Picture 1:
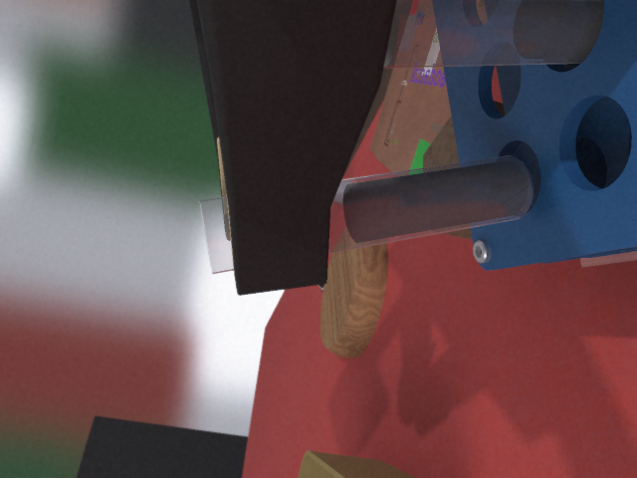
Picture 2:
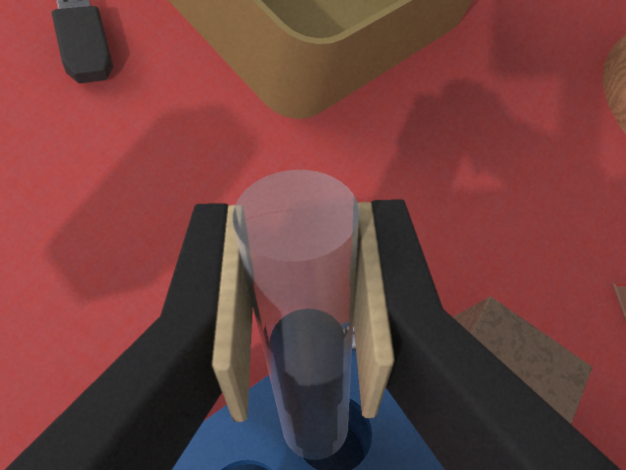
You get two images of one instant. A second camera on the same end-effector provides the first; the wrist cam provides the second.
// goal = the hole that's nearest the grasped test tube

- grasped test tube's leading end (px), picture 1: (514, 187)
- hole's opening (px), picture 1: (515, 178)
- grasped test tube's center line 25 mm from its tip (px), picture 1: (417, 203)
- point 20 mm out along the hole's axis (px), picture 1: (440, 184)
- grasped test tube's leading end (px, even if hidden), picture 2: (315, 426)
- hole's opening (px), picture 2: (333, 431)
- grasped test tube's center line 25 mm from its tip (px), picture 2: (311, 380)
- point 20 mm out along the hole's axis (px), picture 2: (336, 402)
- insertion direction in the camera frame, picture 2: [0.00, 0.61, 0.79]
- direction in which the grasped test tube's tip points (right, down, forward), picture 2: [0.04, 0.65, 0.76]
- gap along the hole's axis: 3 mm
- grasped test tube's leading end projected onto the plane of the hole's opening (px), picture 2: (315, 430)
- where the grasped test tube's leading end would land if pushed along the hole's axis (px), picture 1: (525, 186)
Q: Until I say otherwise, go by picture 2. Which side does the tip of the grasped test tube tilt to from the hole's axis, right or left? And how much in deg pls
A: 3° right
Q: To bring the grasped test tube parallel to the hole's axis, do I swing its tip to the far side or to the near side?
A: far side
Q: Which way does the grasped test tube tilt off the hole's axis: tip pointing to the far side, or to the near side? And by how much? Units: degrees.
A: 3° to the near side
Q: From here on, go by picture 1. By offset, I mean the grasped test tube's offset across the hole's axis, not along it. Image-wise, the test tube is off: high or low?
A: Low
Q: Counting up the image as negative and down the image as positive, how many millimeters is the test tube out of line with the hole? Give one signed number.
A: +2 mm
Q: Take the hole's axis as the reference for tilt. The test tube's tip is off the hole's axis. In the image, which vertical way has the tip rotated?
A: Up
